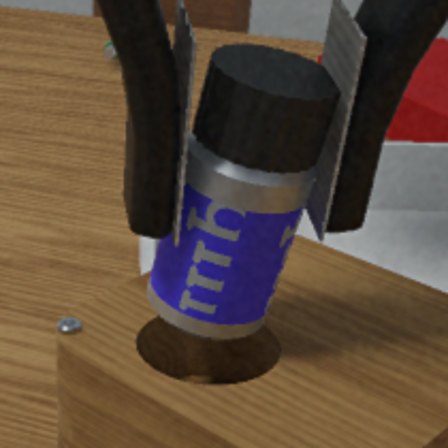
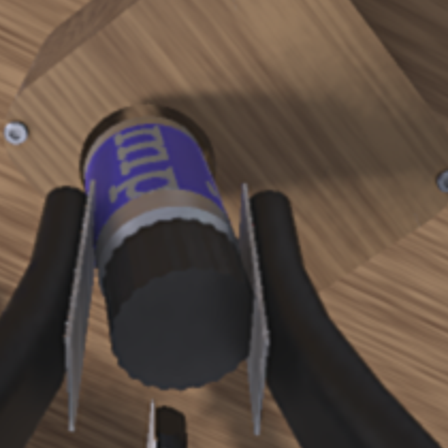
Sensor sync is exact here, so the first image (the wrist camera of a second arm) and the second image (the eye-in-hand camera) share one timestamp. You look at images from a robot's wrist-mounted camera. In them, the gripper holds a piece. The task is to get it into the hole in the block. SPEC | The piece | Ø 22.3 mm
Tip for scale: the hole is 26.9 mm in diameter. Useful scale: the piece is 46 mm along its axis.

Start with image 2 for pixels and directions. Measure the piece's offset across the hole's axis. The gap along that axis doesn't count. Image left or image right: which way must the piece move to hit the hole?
Image right
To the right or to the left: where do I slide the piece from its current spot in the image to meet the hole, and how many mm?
To the right, 0.9 mm
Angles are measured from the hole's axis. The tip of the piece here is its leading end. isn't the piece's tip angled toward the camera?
yes
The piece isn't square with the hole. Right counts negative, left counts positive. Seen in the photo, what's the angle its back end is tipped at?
-10°
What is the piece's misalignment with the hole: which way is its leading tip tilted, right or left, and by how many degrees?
Left, 10 degrees
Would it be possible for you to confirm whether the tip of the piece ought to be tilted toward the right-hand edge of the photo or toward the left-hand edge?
It ought to be tilted toward the right-hand edge.
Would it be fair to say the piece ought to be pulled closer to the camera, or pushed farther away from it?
pushed
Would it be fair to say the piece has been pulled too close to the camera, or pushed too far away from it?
pulled
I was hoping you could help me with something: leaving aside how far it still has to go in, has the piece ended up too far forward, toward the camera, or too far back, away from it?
forward
